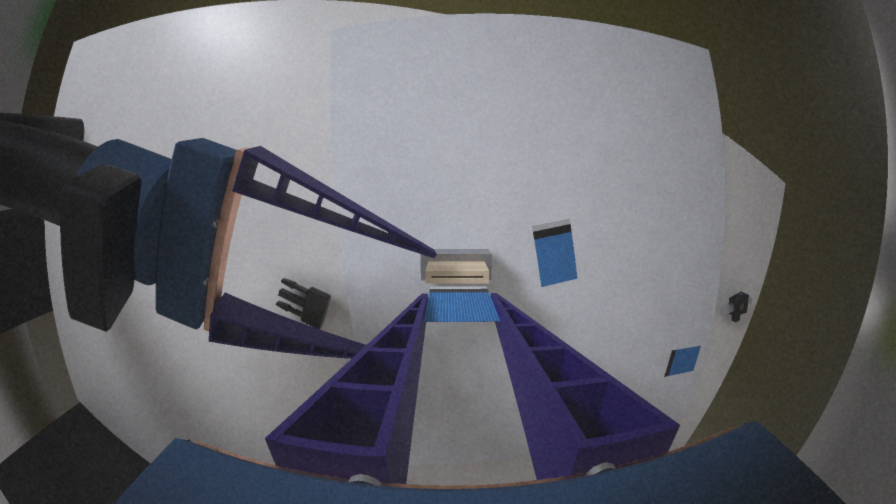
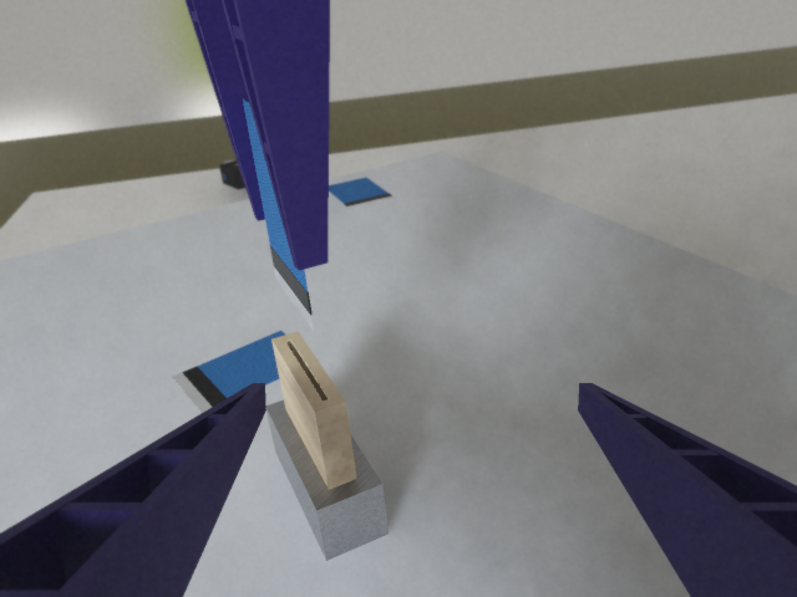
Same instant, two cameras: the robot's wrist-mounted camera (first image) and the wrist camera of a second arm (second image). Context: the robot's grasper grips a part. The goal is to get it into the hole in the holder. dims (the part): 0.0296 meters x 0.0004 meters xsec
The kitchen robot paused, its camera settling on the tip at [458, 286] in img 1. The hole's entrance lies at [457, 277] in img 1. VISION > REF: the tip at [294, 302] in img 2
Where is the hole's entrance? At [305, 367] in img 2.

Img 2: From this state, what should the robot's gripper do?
It's lined up and straight, so push it straight in.
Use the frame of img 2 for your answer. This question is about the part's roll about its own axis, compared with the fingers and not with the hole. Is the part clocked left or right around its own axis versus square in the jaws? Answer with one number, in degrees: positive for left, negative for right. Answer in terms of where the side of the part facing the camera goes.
0
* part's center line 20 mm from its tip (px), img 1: [459, 299]
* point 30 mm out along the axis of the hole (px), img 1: [459, 293]
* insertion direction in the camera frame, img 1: [0.00, -0.18, 0.98]
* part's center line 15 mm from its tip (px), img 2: [284, 247]
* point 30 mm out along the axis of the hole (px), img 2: [287, 263]
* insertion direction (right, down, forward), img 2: [0.08, 0.87, 0.49]
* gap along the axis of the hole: 19.3 mm
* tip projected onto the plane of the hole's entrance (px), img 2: [305, 367]
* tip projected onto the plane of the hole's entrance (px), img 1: [457, 277]
